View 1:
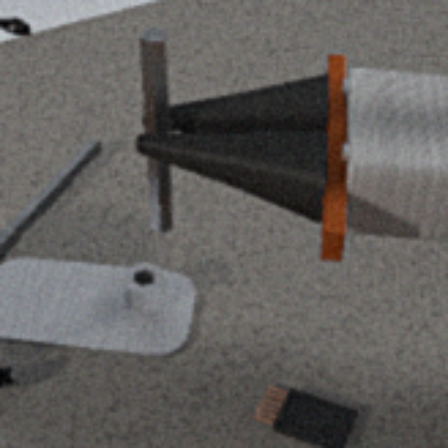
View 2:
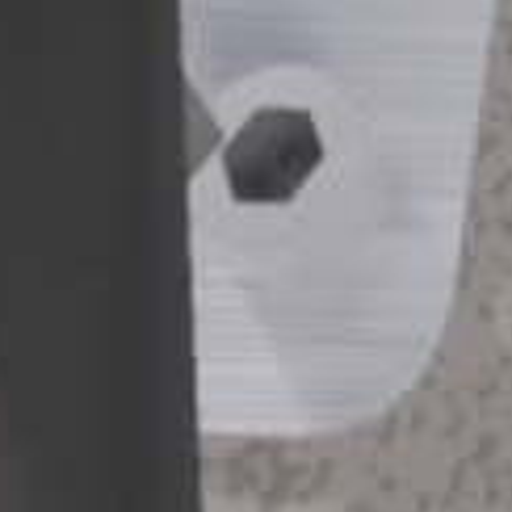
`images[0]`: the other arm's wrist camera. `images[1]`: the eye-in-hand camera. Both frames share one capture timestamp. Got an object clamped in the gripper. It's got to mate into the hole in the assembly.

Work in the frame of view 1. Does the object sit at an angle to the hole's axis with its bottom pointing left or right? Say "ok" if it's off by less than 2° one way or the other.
ok

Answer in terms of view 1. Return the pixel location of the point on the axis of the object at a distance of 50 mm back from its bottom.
(156, 103)

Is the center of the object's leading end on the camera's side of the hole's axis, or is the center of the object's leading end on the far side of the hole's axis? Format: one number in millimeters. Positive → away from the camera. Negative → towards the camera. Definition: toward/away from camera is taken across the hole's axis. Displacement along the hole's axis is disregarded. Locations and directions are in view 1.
0

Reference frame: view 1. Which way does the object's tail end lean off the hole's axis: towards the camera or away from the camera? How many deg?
Away, 2°

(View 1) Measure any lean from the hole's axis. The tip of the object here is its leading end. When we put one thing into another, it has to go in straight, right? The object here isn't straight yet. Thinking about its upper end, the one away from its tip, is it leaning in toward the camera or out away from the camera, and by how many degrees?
Out away from the camera, 2 degrees.

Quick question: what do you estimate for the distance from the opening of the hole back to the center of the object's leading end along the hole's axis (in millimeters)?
26 mm

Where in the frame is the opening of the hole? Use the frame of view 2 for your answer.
(272, 154)

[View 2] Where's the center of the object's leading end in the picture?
(163, 137)

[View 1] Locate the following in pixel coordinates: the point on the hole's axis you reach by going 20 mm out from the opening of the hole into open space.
(140, 238)

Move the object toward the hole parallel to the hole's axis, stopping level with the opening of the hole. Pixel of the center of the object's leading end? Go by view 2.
(264, 254)

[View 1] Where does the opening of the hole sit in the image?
(144, 277)

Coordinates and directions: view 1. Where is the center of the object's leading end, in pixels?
(162, 225)

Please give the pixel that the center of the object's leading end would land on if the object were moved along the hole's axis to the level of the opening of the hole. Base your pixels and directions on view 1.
(165, 277)

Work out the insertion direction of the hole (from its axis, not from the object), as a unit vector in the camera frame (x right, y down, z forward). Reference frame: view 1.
[0.07, 0.69, 0.72]
